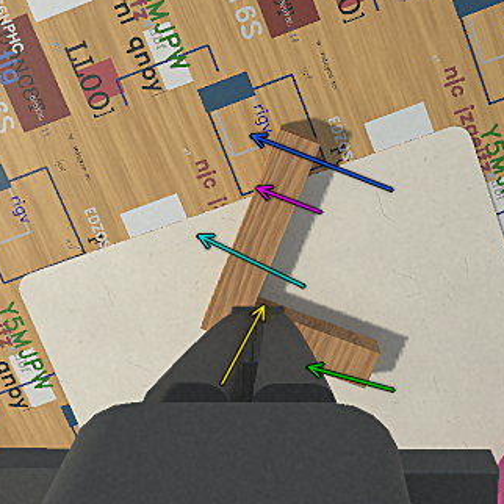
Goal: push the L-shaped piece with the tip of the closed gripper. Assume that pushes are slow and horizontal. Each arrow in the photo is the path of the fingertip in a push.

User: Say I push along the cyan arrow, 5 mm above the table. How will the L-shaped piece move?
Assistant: It slides along with almost no turn.
